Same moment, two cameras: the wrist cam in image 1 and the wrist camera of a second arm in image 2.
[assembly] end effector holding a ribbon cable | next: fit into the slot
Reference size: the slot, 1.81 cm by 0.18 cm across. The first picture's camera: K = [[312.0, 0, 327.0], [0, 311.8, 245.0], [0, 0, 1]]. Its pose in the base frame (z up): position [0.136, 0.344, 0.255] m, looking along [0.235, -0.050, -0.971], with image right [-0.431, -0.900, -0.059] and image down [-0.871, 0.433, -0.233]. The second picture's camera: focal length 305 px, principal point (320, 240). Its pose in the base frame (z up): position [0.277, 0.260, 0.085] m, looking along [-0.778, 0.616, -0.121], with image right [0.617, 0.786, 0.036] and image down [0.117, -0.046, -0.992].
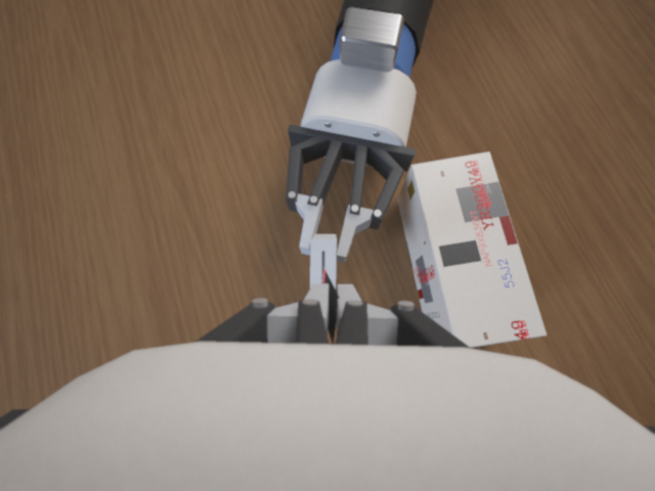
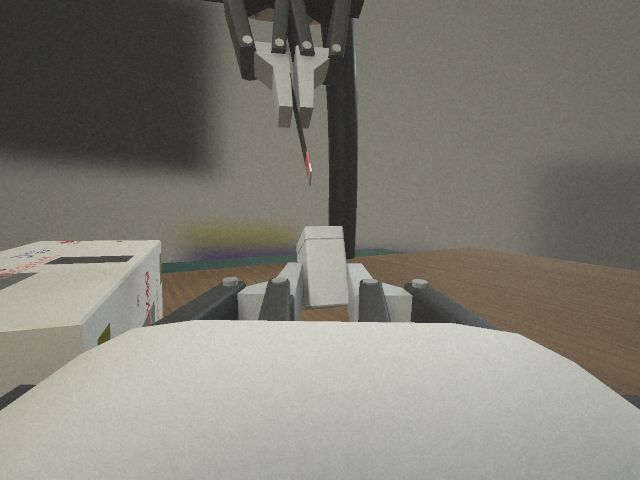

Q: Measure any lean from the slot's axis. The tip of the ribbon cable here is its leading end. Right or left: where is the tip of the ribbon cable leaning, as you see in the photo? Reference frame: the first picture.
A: left
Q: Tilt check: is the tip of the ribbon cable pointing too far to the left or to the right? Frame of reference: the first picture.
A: left
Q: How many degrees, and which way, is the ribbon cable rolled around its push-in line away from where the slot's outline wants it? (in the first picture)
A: 7° clockwise.
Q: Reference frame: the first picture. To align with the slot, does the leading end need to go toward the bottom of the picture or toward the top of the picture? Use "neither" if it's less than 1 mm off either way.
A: Up
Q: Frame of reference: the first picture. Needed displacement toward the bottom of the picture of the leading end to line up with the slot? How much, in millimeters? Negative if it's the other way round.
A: -3
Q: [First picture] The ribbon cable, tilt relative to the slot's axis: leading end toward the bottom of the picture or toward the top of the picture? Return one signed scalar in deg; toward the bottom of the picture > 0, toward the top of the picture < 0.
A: 1
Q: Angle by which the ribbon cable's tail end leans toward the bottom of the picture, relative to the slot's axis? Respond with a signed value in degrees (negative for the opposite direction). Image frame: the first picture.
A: -1
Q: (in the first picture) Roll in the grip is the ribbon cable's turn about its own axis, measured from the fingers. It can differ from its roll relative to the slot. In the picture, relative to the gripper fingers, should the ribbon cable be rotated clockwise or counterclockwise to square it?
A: It should be rotated counterclockwise.
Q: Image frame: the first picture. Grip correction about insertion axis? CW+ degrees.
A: -7°
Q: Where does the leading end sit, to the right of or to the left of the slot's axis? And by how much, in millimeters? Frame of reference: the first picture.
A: 0 mm
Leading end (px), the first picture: (321, 284)
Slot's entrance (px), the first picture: (323, 265)
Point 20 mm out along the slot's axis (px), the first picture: (321, 273)
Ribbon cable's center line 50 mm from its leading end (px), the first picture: (335, 319)
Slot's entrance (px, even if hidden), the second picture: (317, 236)
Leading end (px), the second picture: (310, 179)
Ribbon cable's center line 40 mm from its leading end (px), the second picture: (294, 105)
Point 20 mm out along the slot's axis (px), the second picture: (313, 194)
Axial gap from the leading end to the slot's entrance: 29 mm
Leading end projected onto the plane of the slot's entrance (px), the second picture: (315, 238)
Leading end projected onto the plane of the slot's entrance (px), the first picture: (323, 271)
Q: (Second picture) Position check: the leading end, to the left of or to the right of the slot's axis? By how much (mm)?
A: Left, 1 mm
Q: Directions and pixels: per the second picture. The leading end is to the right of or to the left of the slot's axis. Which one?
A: Left
